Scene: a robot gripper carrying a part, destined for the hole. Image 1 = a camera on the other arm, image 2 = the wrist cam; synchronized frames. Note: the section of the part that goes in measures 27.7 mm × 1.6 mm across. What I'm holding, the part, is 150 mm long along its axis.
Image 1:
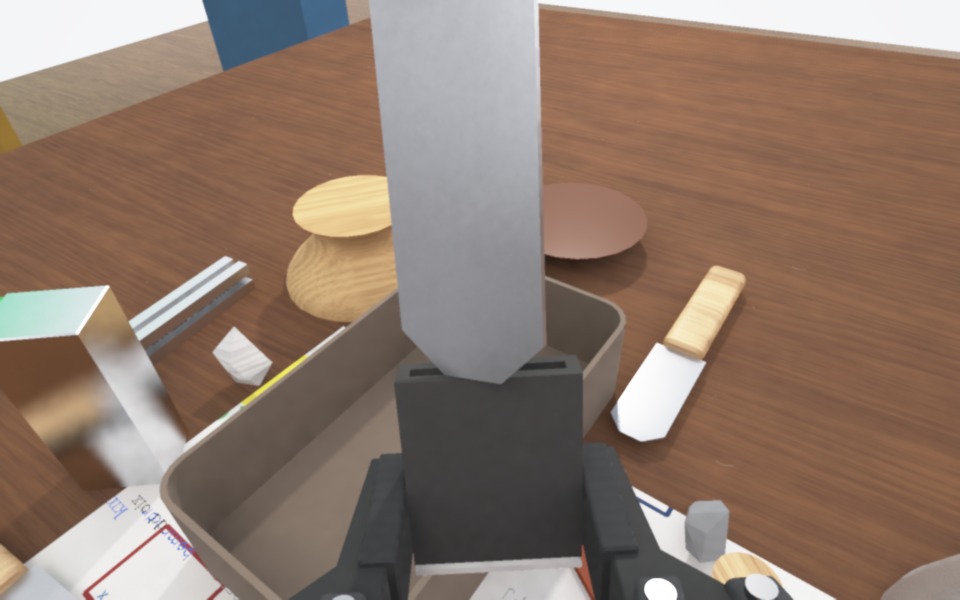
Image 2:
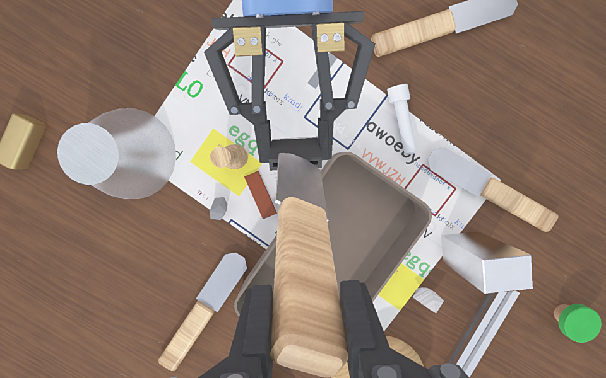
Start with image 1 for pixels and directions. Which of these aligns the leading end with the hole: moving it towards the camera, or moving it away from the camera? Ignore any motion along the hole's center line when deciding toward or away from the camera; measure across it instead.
away
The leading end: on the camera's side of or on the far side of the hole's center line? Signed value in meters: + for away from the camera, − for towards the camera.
-0.004
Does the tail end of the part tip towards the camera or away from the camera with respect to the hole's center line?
away
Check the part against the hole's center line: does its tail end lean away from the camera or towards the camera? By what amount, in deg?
away, 2.5 deg
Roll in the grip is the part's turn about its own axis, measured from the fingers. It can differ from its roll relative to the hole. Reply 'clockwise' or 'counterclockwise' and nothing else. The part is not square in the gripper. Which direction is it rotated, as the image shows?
clockwise
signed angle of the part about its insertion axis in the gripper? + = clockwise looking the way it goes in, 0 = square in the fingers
+27.2°
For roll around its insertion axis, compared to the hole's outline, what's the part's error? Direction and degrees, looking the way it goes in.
Clockwise 27.2°
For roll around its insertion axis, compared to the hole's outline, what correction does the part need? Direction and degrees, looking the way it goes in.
Counterclockwise 27.2°
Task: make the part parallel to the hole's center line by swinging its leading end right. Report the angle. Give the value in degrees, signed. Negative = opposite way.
-0.1
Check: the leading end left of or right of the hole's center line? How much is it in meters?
left, 0.003 m
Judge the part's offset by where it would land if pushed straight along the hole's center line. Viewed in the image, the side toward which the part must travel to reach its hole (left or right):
Right
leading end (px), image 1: [473, 378]
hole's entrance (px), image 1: [487, 368]
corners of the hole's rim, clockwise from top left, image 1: [410, 369], [564, 361], [567, 368], [409, 376]
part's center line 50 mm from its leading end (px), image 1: [453, 81]
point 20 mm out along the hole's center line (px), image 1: [482, 265]
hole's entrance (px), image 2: [295, 163]
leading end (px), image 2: [299, 157]
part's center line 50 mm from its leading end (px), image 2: [301, 194]
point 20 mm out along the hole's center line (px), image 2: [295, 175]
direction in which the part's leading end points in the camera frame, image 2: [-0.03, -0.46, 0.89]
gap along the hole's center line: 0.000 m
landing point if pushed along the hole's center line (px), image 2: [299, 157]
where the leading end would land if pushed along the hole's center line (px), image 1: [473, 380]
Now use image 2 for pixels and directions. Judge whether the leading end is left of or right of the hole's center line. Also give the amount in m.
right, 0.003 m
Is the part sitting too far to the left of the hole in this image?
No
